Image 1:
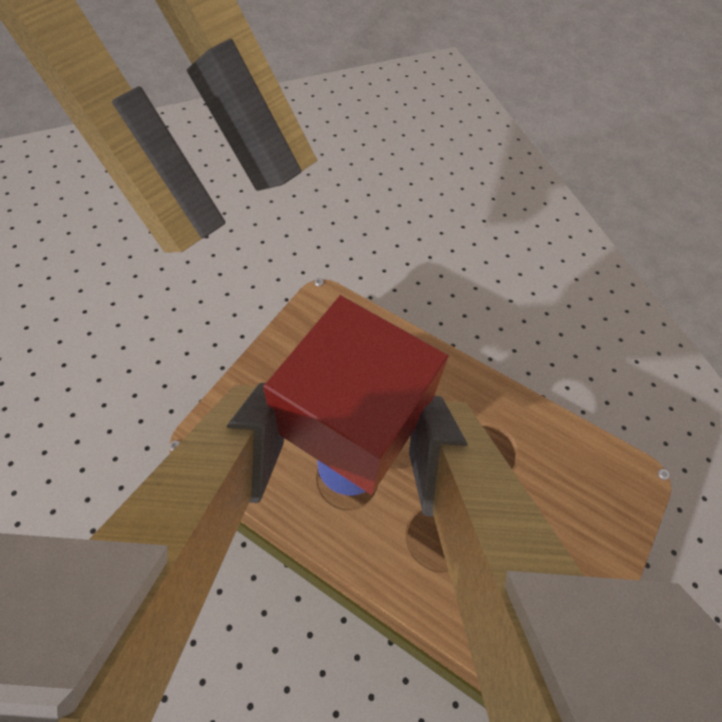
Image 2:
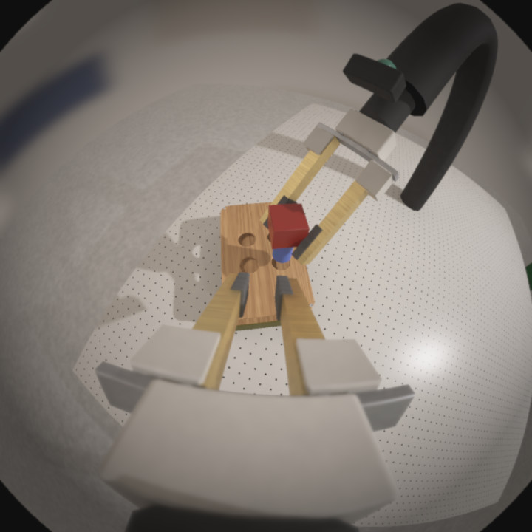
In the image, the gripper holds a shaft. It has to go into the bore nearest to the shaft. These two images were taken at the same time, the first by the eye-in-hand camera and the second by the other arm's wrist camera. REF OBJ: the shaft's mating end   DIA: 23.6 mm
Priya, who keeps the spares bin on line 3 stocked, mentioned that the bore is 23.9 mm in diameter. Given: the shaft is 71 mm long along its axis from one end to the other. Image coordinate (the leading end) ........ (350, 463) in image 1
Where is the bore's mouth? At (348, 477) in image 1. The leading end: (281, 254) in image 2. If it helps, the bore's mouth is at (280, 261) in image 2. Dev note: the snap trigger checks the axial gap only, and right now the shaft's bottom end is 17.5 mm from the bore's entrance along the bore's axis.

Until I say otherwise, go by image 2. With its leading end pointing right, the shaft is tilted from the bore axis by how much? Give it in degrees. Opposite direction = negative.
0

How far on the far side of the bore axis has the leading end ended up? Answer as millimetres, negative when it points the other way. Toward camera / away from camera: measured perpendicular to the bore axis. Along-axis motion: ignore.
0.1
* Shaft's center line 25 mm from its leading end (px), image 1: (352, 437)
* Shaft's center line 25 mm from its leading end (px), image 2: (283, 243)
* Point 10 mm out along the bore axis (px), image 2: (281, 257)
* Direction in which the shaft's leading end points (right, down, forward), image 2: [-0.03, 0.48, 0.88]
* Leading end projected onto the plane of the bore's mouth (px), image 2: (280, 261)
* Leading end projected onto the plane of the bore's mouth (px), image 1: (348, 478)

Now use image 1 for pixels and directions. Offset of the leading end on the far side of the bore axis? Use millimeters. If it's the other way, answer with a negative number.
-0.1
